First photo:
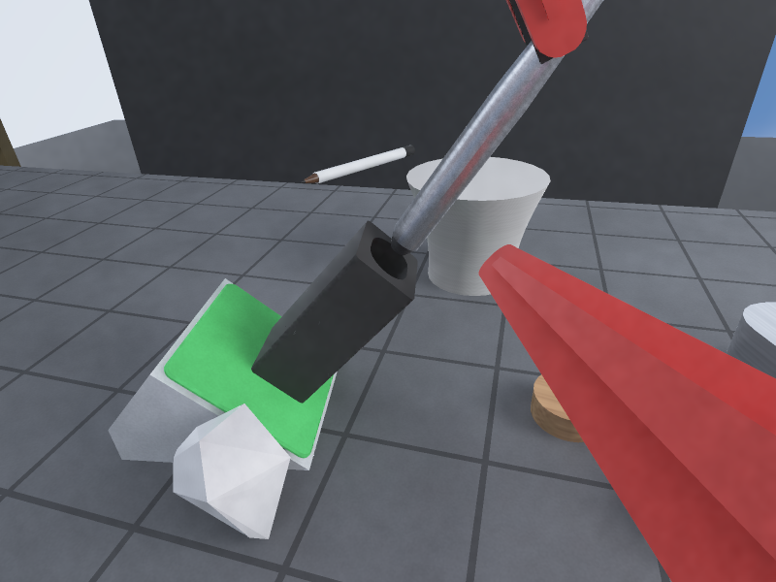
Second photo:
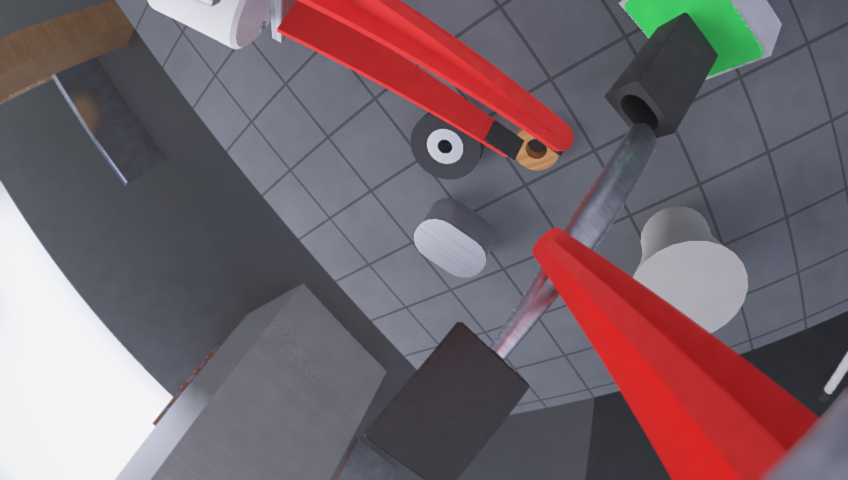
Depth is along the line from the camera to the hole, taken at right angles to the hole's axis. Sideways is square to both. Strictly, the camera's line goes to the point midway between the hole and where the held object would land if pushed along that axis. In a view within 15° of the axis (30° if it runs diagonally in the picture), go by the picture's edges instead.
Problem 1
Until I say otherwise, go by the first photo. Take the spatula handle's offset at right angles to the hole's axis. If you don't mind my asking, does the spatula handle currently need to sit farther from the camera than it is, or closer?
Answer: closer

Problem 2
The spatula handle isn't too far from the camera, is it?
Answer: Yes, it is.

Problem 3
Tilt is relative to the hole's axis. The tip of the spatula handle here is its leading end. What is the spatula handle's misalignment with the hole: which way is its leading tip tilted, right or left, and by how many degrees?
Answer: Right, 7 degrees

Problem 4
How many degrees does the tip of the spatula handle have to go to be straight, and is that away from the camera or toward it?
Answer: 3°, toward the camera

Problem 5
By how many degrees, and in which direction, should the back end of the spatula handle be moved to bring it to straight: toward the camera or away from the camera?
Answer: 3°, away from the camera

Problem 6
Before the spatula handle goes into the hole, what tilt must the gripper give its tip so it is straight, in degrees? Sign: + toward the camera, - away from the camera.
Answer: +3°
